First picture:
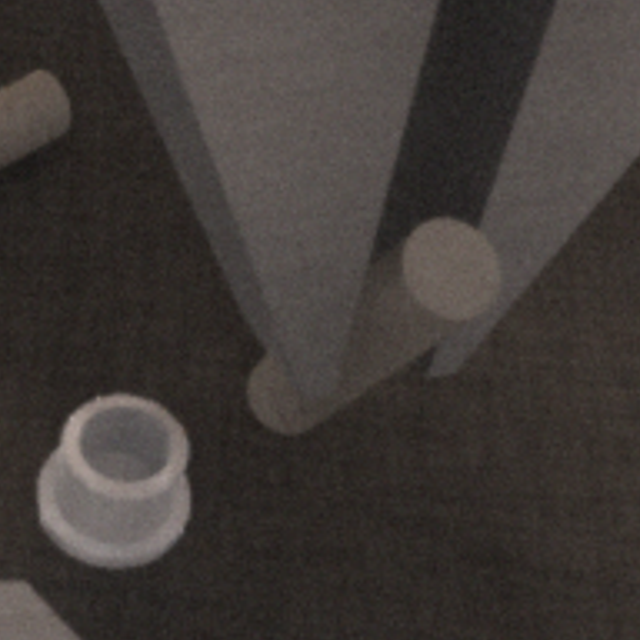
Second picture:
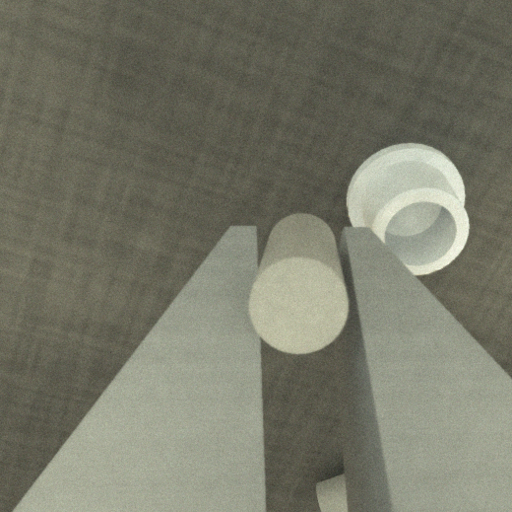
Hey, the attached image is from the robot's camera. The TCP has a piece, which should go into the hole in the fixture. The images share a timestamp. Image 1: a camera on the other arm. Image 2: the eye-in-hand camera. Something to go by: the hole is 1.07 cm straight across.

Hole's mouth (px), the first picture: x=125, y=444
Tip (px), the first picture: x=286, y=394
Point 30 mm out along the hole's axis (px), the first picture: x=169, y=253
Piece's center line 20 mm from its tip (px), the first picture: x=378, y=324
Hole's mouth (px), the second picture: x=420, y=234
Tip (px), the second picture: x=301, y=247
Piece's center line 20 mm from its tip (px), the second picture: x=300, y=278
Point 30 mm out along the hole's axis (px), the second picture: x=478, y=364
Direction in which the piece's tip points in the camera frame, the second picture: [0.00, -0.17, 0.99]
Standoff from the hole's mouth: 5.2 mm
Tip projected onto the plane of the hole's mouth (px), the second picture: x=298, y=229
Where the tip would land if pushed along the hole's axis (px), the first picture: x=275, y=422
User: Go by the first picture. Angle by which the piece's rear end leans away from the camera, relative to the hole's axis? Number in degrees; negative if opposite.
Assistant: -14
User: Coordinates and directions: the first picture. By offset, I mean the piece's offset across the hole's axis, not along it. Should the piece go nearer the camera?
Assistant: Yes
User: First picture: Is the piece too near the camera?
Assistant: No
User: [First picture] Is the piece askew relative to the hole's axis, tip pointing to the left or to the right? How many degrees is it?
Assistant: 15° left
